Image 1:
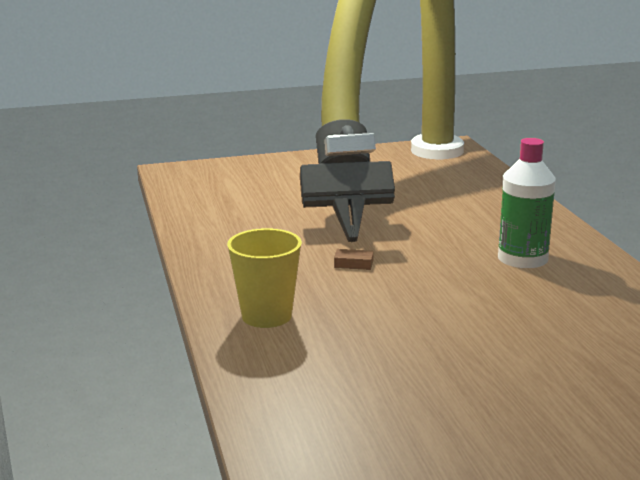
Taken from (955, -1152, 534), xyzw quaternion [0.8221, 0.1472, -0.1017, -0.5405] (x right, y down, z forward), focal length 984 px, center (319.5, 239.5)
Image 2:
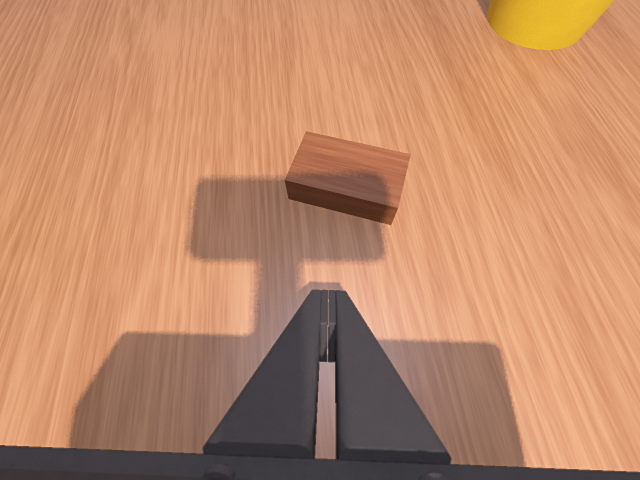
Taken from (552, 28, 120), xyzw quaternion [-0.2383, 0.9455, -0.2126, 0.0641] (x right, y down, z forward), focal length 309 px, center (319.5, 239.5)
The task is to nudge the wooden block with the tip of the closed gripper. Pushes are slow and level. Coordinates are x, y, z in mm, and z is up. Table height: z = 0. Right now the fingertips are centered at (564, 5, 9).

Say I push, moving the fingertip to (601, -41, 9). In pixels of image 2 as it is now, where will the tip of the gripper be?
(302, 176)

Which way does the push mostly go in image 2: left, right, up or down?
up

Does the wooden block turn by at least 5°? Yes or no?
Yes

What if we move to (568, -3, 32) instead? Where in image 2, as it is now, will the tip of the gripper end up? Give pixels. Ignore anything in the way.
(327, 260)
